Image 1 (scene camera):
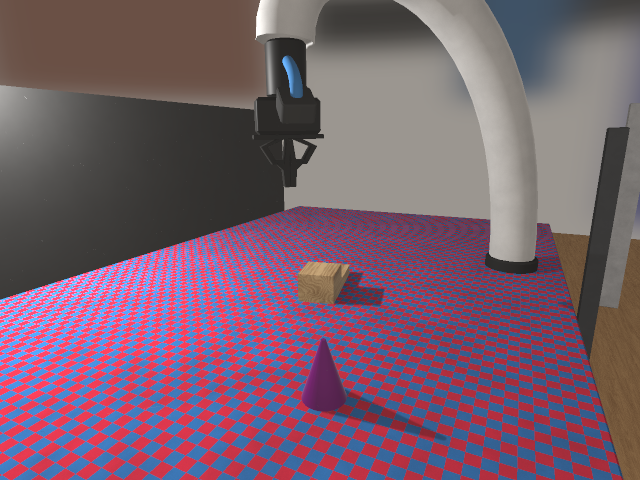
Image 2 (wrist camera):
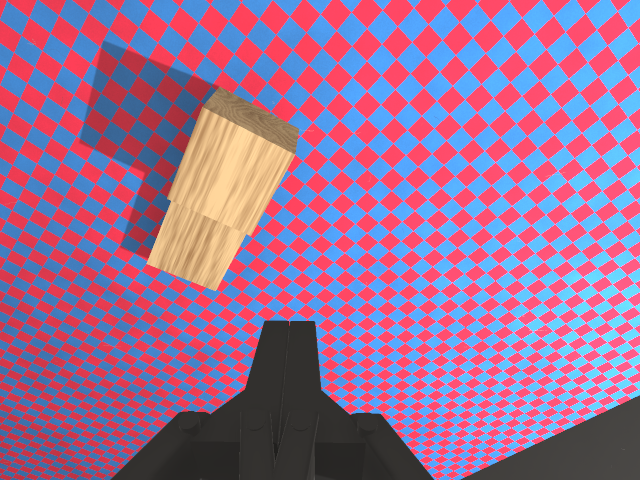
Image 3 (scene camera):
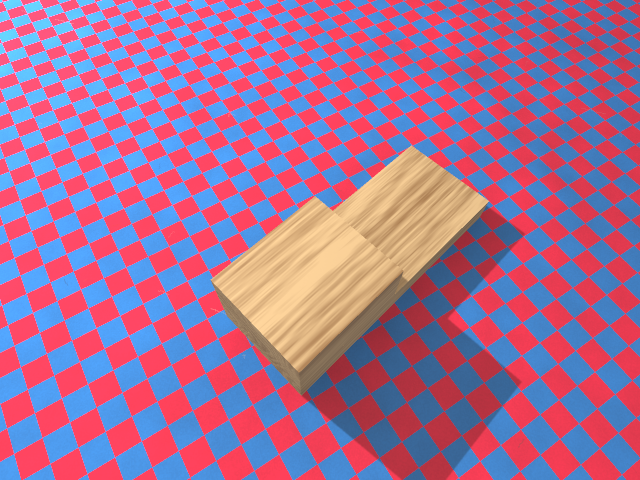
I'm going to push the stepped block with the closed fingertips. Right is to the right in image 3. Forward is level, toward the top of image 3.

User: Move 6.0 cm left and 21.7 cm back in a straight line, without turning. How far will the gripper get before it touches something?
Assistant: All the way
